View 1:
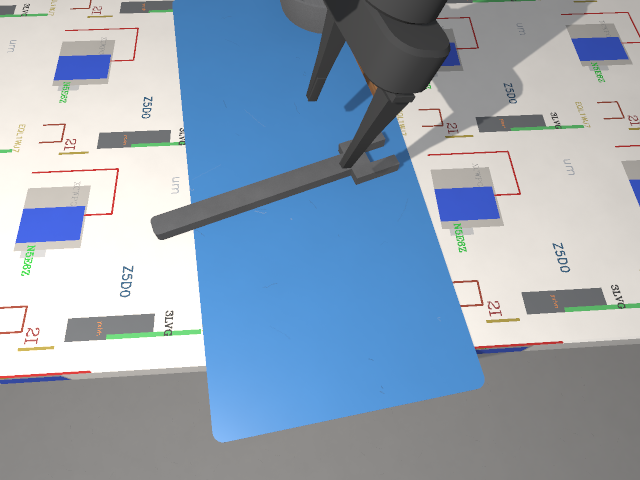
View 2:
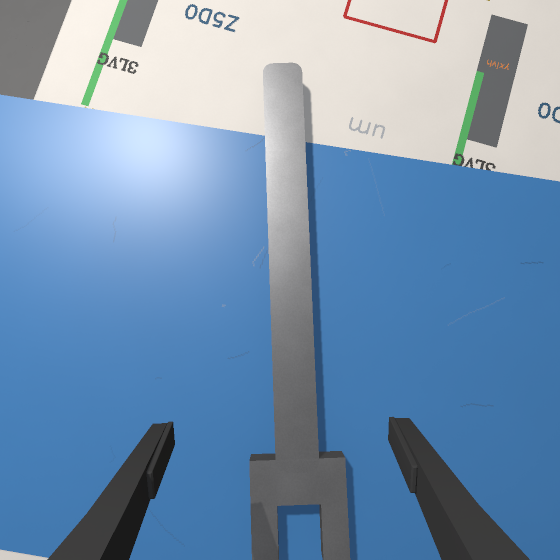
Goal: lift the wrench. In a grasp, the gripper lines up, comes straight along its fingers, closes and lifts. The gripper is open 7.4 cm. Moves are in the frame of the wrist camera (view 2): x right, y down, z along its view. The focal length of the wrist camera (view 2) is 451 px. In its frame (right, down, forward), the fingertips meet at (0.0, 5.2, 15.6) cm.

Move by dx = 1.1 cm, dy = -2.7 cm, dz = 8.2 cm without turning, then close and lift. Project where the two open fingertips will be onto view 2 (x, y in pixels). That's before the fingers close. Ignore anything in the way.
(231, 328) and (372, 325)

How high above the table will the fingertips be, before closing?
0.5 cm

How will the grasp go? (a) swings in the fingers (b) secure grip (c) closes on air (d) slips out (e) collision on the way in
b
